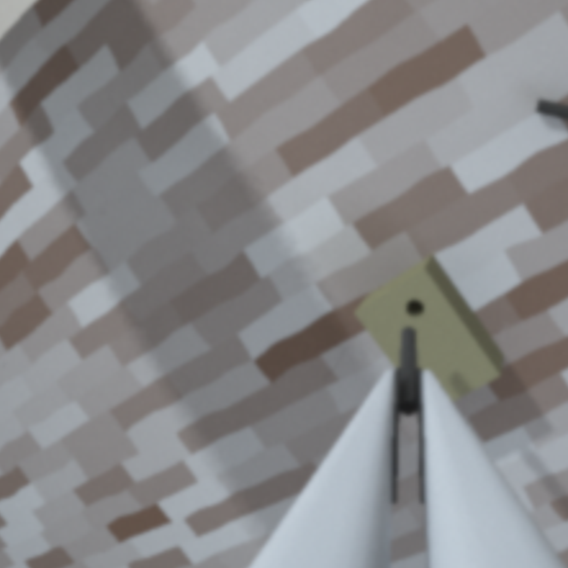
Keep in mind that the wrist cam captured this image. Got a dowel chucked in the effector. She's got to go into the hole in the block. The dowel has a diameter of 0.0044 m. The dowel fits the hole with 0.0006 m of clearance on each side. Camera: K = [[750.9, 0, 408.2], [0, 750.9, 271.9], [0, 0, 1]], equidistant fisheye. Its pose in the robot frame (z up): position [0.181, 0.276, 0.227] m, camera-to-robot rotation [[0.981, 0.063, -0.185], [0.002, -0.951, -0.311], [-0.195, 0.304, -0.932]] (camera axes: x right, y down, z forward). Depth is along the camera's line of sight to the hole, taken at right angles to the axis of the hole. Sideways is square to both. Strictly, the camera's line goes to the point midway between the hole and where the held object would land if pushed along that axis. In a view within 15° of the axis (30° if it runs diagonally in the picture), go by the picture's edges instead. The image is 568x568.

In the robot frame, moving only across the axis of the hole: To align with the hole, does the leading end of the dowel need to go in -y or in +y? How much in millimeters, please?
4 mm +y
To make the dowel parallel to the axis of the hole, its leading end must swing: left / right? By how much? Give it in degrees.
10 deg right
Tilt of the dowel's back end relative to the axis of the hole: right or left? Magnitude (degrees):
10 deg right
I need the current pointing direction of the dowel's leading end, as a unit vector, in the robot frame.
[-0.20, -0.01, -0.98]
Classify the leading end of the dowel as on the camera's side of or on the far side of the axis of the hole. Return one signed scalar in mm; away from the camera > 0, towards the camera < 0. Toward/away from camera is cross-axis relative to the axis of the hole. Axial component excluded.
3
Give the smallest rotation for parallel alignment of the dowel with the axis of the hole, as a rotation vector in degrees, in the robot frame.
[0, -11, 0]
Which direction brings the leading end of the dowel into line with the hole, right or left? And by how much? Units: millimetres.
2 mm left
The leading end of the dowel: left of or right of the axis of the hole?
right
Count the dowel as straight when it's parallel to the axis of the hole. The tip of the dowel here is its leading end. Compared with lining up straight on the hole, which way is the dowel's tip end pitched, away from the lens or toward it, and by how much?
Away from the lens, 5°
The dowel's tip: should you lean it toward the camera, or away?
toward
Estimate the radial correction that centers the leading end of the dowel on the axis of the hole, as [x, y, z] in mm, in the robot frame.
[-0.1, 3.7, 0.0]
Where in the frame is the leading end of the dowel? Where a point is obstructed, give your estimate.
(408, 333)
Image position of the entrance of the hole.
(415, 308)
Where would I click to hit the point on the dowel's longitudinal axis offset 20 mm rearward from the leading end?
(408, 363)
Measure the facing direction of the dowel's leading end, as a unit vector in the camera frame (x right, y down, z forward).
[0.00, -0.30, 0.95]
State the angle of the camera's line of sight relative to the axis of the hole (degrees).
23
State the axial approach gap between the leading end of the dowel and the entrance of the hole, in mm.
10
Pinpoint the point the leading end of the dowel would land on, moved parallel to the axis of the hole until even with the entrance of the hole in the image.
(415, 320)
